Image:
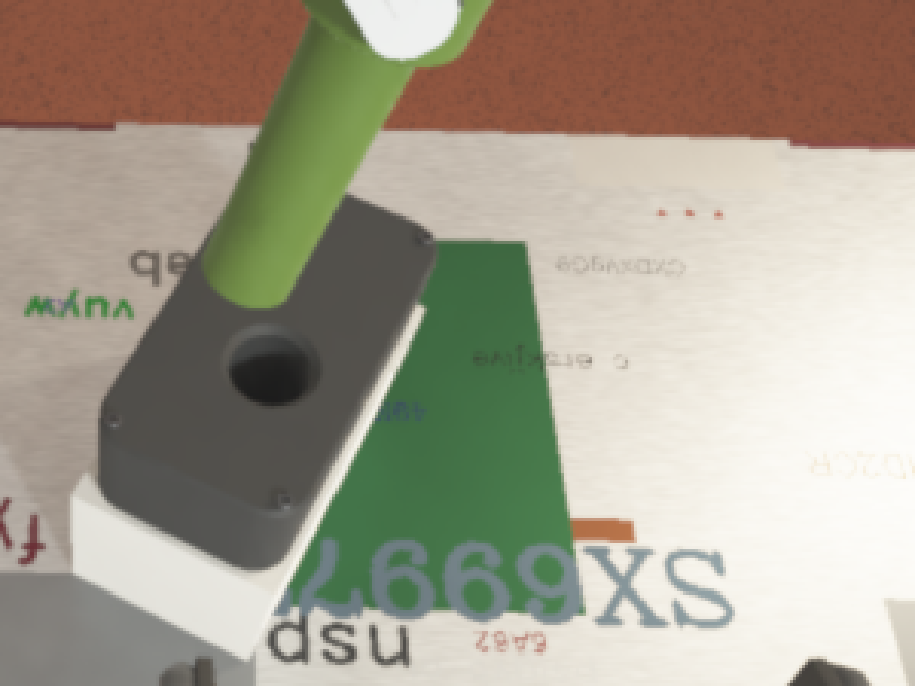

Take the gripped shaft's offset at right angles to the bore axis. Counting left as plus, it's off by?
10.9 mm
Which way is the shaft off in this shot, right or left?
It's off to the left.
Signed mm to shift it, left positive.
-10.9 mm
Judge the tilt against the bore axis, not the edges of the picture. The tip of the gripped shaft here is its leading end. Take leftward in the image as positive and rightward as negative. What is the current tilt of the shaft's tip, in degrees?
11.4°
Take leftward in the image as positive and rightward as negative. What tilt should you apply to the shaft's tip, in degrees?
-11.4°
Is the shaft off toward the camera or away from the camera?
toward the camera
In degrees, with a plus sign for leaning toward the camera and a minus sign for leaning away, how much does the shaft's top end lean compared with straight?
-11.0°
